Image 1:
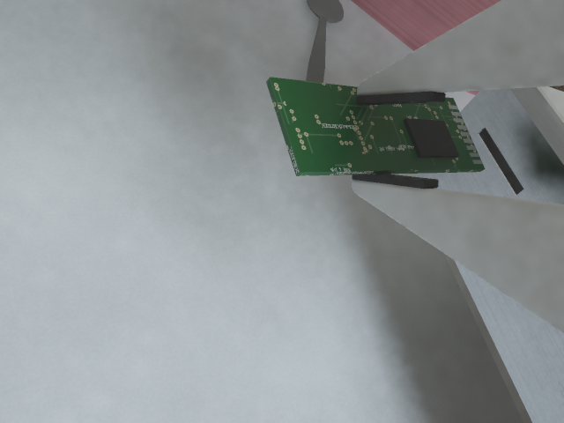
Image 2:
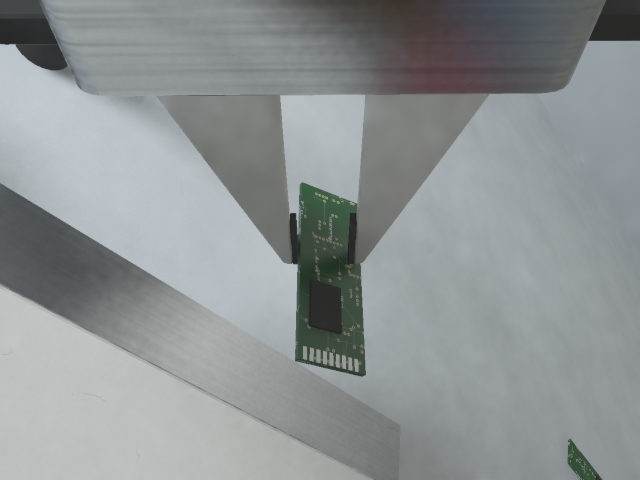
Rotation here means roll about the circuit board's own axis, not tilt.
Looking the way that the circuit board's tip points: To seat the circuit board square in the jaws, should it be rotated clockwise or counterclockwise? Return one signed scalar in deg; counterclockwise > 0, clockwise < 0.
-32
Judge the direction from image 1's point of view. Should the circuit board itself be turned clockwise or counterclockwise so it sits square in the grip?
Clockwise
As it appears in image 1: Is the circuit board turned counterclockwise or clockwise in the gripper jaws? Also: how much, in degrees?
Counterclockwise, 32°
